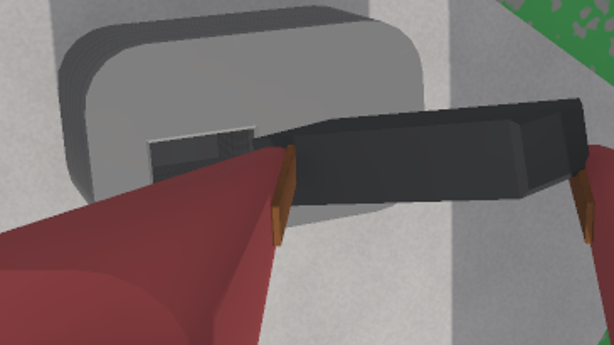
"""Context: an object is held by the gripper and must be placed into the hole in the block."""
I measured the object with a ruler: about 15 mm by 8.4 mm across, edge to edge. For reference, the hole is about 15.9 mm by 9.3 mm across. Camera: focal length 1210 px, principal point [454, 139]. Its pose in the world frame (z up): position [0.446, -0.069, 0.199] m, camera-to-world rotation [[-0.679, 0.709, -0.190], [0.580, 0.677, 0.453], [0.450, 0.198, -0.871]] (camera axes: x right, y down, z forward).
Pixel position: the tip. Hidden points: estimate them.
[294, 161]

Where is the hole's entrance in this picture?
[206, 166]

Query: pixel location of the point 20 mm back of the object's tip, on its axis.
[419, 154]

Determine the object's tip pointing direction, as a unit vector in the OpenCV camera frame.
[-0.81, 0.05, 0.58]

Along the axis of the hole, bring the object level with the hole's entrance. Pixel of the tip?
[221, 115]

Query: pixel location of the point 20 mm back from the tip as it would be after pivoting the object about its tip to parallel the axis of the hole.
[353, 199]

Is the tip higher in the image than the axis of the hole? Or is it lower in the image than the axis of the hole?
Higher

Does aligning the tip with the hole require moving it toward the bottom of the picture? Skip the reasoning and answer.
Yes

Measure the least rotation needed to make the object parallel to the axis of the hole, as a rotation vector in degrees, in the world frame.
[10, 29, 0]

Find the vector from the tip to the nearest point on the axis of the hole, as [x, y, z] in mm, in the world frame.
[7.0, 4.0, 0.0]

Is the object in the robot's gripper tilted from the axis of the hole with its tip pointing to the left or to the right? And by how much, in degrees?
Left, 28°

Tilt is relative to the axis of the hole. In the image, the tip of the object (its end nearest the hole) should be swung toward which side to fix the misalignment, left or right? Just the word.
right

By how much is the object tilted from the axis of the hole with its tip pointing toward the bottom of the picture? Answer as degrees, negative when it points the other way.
+10

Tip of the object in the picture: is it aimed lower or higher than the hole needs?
lower

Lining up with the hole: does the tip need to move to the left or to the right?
Left

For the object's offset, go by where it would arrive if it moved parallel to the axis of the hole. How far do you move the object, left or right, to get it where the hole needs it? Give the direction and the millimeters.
2.7 mm left
